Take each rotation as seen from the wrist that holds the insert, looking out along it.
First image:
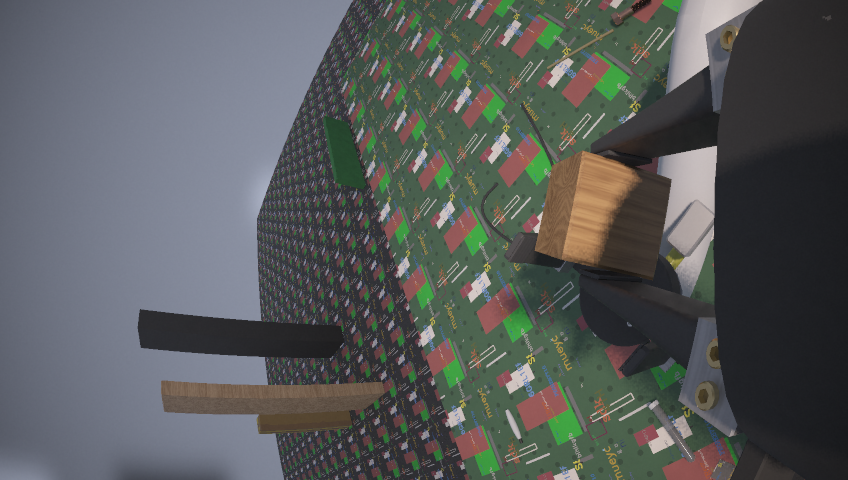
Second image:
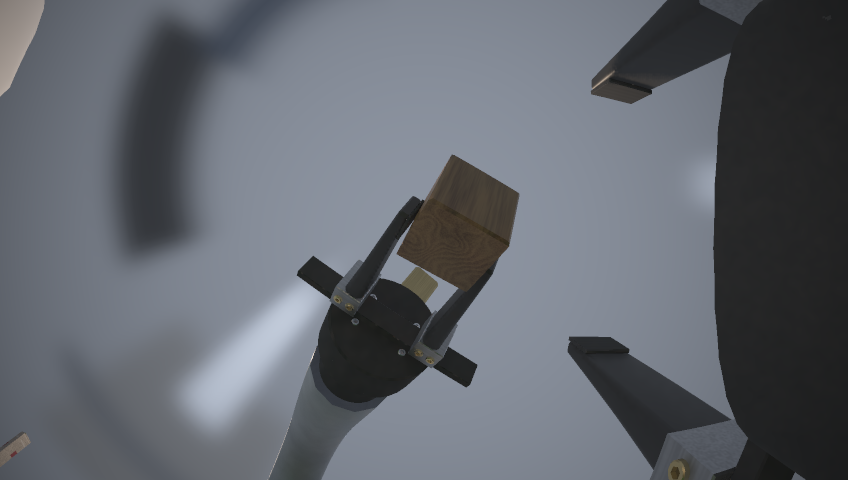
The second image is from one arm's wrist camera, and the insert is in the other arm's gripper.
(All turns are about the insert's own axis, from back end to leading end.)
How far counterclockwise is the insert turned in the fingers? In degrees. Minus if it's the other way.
-7
